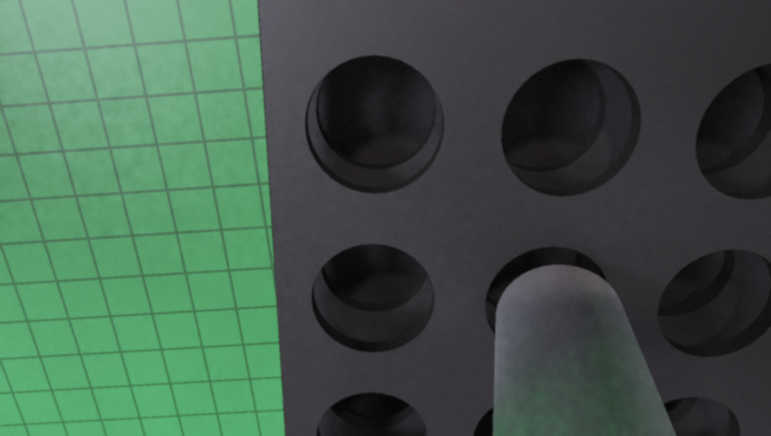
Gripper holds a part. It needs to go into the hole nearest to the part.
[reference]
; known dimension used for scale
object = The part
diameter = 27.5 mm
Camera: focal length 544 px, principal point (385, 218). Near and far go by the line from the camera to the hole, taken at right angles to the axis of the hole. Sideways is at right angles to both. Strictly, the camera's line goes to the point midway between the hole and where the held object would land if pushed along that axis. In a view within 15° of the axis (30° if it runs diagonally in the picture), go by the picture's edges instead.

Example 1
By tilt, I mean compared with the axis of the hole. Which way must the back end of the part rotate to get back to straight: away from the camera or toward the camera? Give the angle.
Away from the camera, 6°

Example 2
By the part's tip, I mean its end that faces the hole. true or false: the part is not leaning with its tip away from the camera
false

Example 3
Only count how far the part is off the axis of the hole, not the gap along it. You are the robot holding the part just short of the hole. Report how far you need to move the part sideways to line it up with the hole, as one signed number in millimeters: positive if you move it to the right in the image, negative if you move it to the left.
-1 mm

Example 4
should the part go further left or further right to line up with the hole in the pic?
further left

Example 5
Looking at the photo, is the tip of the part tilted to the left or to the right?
To the right.

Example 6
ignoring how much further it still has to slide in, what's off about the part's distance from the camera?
it's too far

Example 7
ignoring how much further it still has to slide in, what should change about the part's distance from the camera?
make it closer
